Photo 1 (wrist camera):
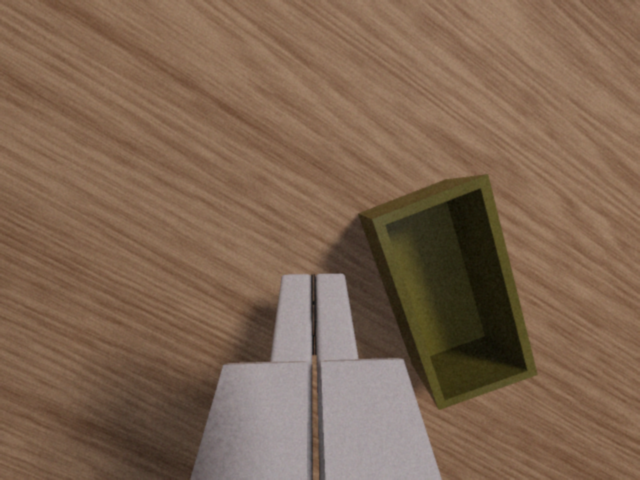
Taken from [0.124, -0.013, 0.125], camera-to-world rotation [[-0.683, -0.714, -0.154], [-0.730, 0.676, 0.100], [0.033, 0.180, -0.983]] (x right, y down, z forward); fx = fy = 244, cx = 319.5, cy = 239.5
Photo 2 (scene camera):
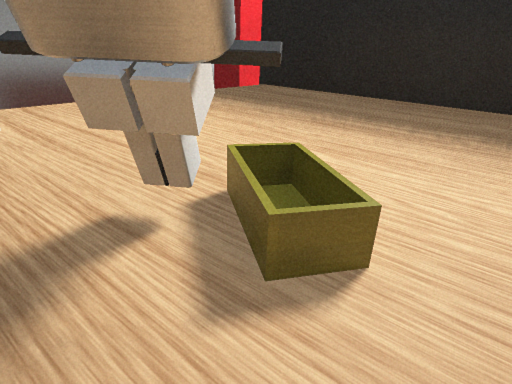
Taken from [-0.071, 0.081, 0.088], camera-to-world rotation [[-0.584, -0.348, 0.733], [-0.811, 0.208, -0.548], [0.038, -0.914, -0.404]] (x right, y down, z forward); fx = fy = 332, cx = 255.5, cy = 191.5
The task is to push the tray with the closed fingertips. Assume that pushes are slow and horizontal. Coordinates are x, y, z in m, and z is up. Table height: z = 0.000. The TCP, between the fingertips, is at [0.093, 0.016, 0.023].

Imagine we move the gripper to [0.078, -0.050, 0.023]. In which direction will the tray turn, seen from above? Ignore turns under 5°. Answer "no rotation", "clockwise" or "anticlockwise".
clockwise

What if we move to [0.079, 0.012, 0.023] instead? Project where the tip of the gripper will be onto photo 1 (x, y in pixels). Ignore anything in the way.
[340, 307]

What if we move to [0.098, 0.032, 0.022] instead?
[278, 306]

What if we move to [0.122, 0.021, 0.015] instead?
[260, 250]

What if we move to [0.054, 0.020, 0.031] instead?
[368, 366]

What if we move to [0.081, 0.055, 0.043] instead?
[259, 399]

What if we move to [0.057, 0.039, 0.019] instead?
[327, 369]
